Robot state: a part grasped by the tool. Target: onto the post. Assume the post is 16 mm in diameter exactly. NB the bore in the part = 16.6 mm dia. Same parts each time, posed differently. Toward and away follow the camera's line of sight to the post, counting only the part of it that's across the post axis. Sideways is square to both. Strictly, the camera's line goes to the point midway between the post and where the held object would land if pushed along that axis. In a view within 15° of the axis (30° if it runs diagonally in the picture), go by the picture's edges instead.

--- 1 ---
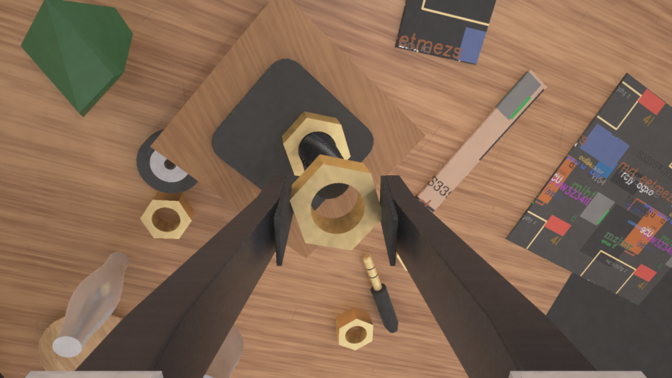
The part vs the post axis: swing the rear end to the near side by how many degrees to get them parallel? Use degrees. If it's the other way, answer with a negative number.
-6

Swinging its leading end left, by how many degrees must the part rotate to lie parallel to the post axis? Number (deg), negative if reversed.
1

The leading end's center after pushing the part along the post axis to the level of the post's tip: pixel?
(329, 186)

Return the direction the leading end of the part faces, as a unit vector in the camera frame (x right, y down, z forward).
[-0.10, -0.29, 0.95]

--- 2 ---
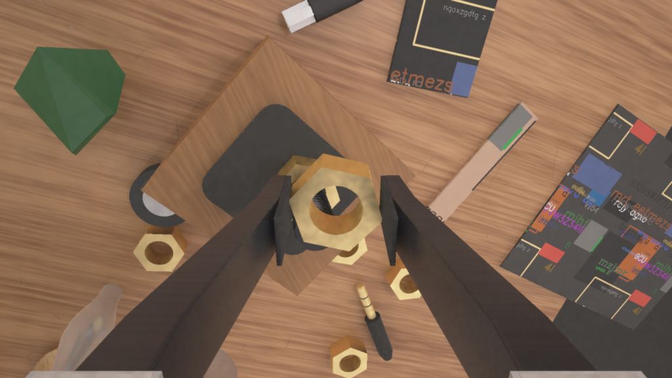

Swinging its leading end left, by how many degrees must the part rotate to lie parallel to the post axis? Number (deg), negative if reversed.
9

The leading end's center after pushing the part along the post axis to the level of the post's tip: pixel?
(334, 191)

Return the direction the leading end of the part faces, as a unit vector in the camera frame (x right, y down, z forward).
[0.00, -0.38, 0.93]

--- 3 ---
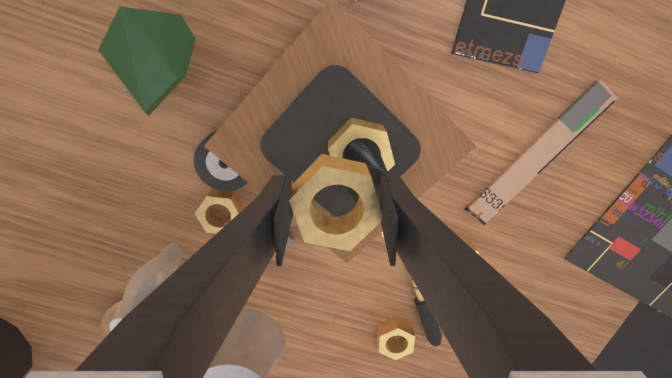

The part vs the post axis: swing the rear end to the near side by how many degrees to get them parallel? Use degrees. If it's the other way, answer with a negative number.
-1

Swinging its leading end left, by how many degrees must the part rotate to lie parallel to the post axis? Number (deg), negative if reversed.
-2

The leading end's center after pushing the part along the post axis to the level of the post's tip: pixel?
(334, 188)

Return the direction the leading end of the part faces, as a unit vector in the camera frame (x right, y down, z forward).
[-0.05, -0.34, 0.94]

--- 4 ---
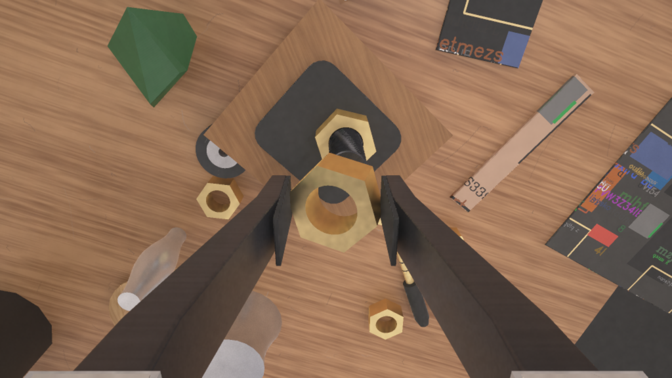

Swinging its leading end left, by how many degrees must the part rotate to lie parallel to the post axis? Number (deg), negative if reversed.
15

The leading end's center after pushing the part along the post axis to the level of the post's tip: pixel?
(340, 168)

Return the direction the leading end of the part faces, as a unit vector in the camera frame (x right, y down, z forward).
[0.25, -0.37, 0.89]

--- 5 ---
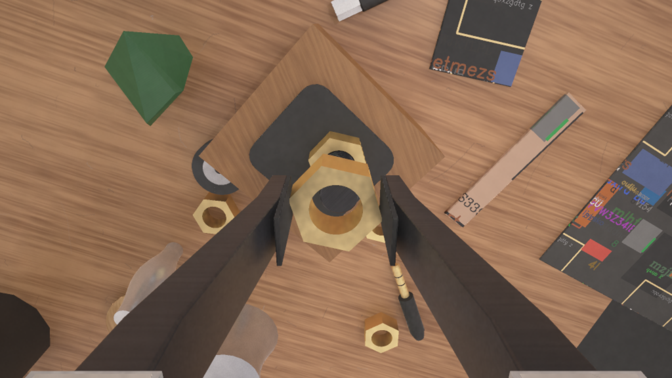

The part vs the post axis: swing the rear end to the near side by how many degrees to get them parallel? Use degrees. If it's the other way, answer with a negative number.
-1

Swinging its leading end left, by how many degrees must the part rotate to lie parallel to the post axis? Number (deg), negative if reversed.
0

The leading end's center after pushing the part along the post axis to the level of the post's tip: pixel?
(336, 170)

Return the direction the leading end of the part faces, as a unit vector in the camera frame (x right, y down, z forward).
[0.01, -0.35, 0.94]

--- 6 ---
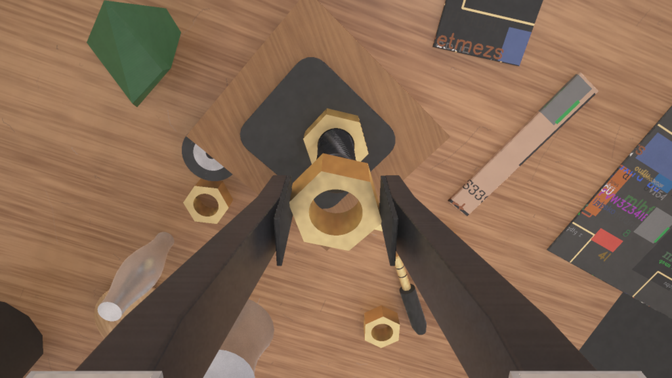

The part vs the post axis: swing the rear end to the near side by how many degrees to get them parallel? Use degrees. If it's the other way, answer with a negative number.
6

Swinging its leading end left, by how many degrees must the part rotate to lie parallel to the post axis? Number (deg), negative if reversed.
1

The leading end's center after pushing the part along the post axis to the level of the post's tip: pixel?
(336, 178)

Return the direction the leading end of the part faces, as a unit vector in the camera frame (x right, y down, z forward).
[0.01, -0.47, 0.88]

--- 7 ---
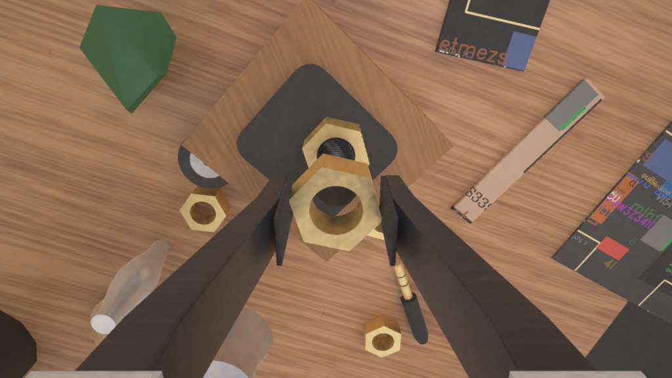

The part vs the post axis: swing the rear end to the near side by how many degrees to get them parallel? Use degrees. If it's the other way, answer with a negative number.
0

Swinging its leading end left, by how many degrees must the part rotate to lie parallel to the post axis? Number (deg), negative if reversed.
0

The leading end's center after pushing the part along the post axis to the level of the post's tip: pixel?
(336, 187)

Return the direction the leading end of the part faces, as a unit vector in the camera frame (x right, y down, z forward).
[0.00, -0.38, 0.93]

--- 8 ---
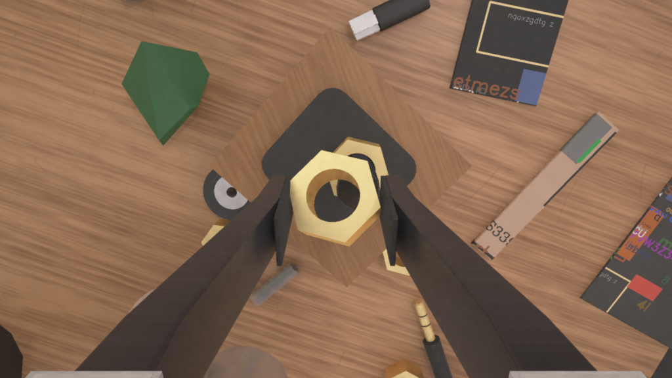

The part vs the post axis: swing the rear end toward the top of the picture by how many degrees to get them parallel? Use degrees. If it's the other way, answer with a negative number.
-25

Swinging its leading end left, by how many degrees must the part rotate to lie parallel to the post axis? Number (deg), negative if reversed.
6

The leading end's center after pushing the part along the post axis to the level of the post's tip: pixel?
(339, 195)

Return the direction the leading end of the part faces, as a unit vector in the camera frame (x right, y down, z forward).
[0.13, 0.22, 0.97]
